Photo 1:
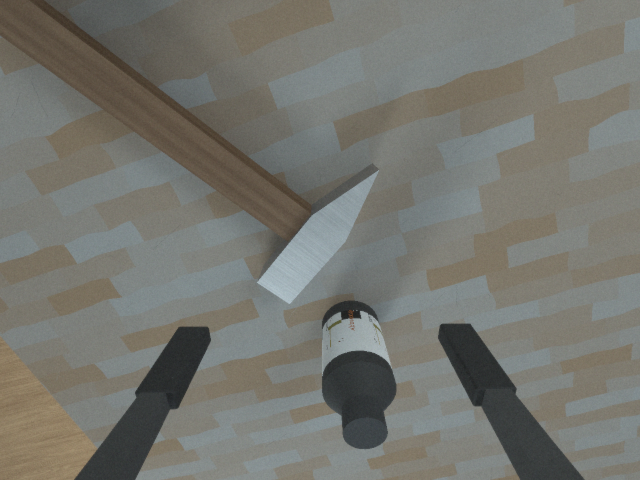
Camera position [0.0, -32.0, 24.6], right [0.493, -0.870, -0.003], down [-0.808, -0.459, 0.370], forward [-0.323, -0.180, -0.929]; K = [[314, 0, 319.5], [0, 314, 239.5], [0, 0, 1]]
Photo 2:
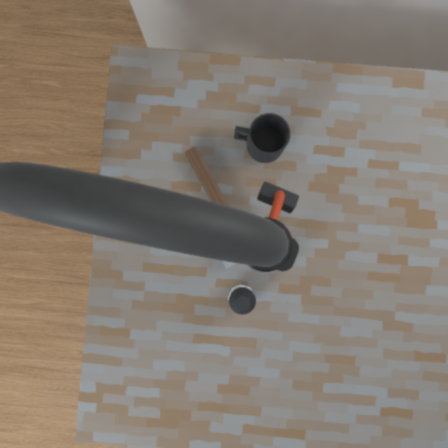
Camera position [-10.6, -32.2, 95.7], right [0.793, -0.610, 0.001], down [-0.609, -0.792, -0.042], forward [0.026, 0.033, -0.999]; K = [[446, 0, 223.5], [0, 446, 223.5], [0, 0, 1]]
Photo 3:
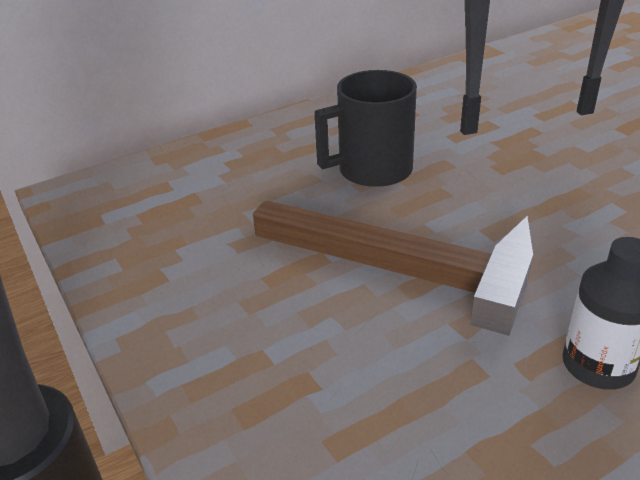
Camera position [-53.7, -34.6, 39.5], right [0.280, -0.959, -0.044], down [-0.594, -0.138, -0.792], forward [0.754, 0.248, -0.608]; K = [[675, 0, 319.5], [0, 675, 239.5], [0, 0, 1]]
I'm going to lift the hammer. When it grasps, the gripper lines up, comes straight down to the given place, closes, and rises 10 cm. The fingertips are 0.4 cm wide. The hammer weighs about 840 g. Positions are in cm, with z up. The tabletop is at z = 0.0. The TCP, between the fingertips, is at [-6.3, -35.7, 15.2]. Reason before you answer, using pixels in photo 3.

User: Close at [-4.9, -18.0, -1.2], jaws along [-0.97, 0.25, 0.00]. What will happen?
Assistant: Open fingertips: [292, 274] and [336, 227]
Their height above the table: -1.2 cm
Way in: a finger hits the table at [288, 264].
Answer: A finger hits the table on the way in.
